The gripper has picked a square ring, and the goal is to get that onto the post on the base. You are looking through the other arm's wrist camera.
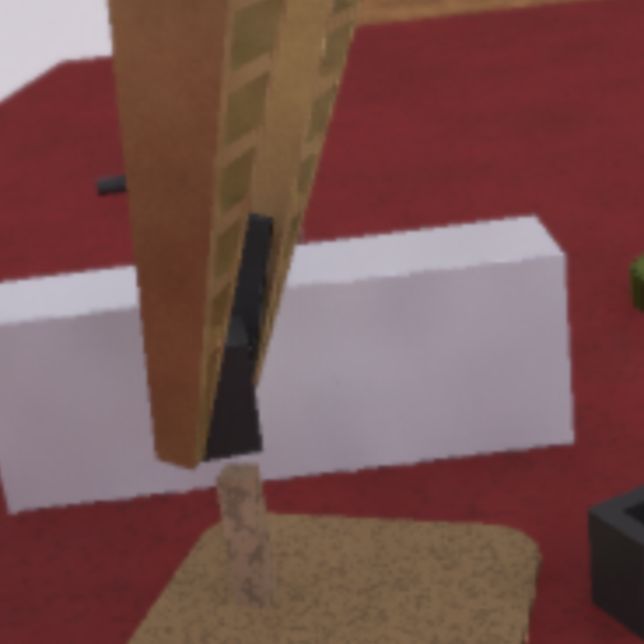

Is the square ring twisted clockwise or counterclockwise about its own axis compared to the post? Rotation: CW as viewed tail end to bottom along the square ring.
counterclockwise
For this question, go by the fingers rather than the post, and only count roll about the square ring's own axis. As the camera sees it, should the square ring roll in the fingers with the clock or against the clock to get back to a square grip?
with the clock
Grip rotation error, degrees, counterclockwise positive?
+26°
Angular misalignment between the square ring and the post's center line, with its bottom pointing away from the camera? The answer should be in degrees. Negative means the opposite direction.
-1
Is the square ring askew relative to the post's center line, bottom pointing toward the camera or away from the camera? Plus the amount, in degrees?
1° toward
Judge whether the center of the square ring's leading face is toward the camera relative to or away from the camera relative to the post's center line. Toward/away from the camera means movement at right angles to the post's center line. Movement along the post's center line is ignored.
toward
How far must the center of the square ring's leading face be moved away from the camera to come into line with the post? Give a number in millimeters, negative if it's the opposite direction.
8
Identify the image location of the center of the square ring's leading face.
x=215, y=441
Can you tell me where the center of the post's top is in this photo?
x=237, y=471
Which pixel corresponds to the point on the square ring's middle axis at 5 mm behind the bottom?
x=211, y=415
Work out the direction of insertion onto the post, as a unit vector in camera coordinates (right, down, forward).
[0.12, 0.93, 0.34]
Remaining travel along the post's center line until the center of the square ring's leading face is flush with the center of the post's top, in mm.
11 mm
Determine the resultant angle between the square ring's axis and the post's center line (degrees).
1
